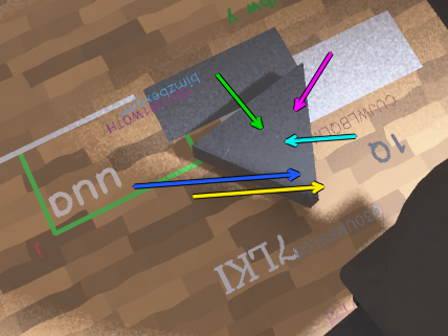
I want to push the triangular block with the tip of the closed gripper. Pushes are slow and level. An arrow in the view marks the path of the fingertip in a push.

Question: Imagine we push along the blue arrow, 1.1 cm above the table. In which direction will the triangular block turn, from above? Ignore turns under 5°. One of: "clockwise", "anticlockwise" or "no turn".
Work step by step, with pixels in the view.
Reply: The push goes from (135, 186) to (298, 174).
In the view, it goes mostly right.
The center of mass is at (268, 141).
The push's line passes below the center of mass.
Pushing right, below the center of mass, turns it counterclockwise.
Answer: anticlockwise
